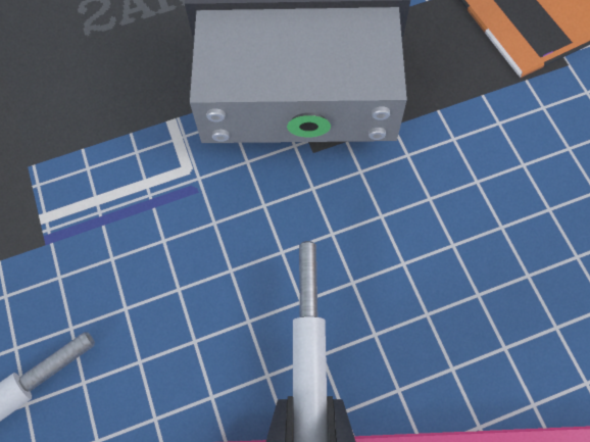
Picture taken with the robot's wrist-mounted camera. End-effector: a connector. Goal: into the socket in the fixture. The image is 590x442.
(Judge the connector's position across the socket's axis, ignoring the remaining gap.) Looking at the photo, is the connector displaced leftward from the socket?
Yes
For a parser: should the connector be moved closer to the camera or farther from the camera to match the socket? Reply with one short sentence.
It should be moved closer to the camera.
